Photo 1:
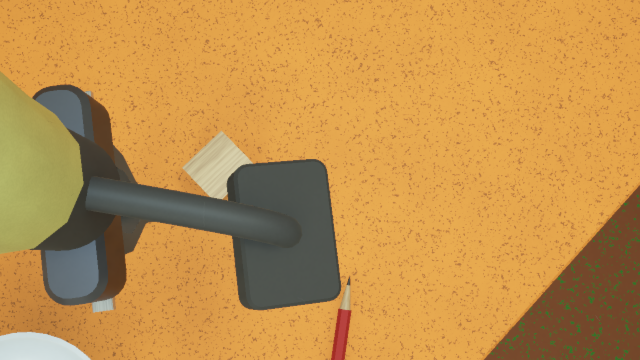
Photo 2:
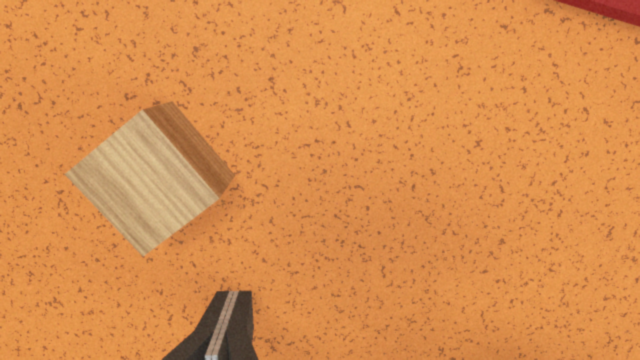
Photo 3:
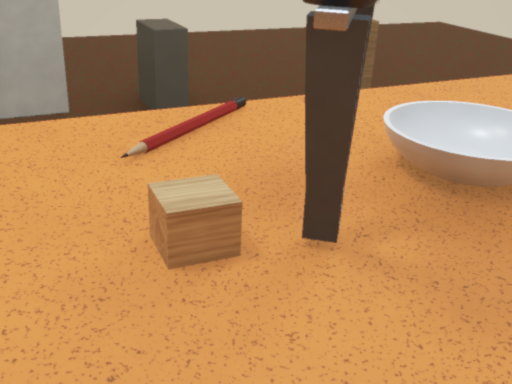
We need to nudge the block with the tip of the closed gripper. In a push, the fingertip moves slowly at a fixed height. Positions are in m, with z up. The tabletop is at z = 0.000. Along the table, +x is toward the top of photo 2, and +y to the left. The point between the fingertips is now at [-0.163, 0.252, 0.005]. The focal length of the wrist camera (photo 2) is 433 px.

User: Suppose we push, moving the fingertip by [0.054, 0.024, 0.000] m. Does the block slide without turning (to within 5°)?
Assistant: No

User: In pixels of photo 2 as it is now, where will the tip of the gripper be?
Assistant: [161, 175]

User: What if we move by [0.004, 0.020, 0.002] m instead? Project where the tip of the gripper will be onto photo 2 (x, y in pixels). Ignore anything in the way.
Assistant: [180, 304]

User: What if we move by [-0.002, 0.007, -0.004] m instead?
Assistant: [220, 307]

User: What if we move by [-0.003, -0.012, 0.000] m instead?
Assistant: [267, 316]

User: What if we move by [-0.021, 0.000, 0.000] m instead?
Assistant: [238, 355]
